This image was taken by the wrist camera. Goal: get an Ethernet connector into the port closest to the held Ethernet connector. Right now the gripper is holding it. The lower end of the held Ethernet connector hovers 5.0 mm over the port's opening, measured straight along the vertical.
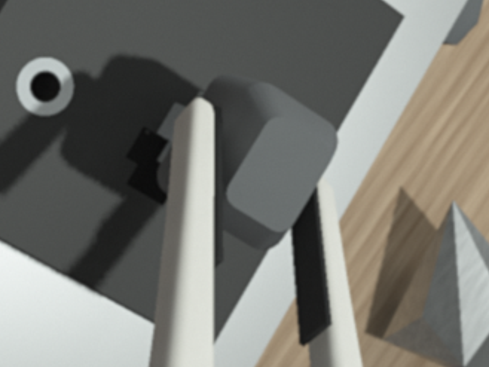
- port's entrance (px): (165,160)
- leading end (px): (196,137)
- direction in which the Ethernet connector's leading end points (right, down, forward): [-0.28, -0.17, 0.95]
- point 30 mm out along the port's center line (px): (246,195)
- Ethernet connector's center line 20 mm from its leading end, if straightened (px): (253,157)
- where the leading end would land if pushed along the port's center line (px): (184,132)
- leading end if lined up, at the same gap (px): (176,165)

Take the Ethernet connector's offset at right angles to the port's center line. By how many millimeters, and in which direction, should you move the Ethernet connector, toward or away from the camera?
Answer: 1.3 mm toward the camera

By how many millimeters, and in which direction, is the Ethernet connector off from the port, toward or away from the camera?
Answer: 1.3 mm away from the camera

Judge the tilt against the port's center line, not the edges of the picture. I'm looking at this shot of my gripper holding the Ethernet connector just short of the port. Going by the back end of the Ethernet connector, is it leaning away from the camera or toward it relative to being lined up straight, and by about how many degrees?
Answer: Toward the camera, 5.6°

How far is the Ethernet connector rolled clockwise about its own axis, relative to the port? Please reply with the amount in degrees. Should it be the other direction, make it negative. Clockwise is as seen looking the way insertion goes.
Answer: 0.0

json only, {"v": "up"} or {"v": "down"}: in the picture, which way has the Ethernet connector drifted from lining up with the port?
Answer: {"v": "up"}

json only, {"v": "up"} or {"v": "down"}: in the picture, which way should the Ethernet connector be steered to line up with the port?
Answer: {"v": "down"}
